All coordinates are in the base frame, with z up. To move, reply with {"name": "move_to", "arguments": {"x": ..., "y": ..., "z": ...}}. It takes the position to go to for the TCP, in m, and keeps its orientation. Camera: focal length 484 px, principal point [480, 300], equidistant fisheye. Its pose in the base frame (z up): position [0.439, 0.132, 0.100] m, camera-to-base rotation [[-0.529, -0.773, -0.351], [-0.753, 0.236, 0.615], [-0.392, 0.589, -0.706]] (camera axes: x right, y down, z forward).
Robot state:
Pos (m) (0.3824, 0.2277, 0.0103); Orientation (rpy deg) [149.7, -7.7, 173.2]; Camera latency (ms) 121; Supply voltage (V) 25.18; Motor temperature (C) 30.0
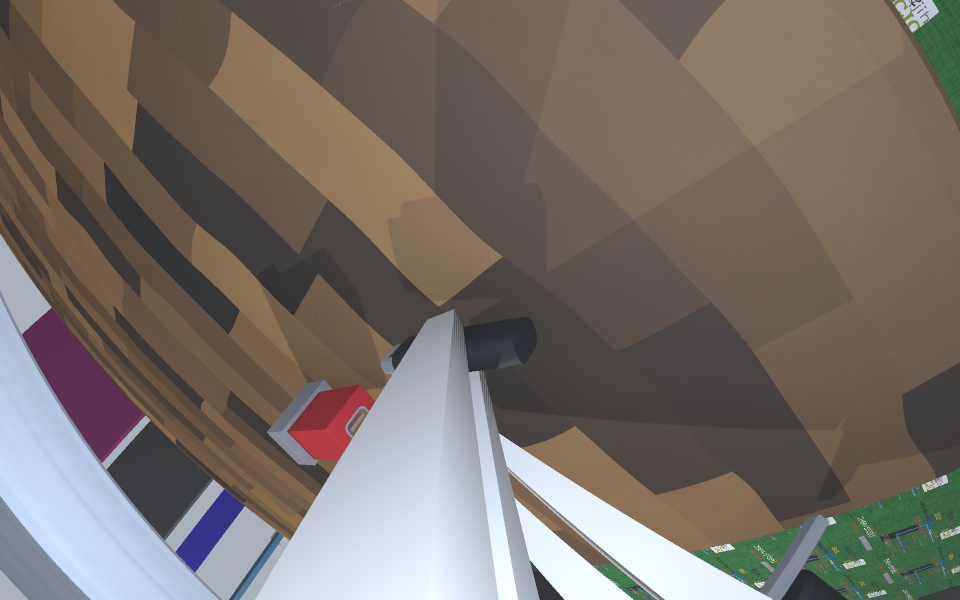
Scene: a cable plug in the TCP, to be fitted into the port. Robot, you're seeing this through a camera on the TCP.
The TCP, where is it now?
(0.3824, 0.2277, 0.0103)
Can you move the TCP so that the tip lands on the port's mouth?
{"name": "move_to", "arguments": {"x": 0.3597, "y": 0.2677, "z": 0.0139}}
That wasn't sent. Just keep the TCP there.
{"name": "move_to", "arguments": {"x": 0.3824, "y": 0.2277, "z": 0.0103}}
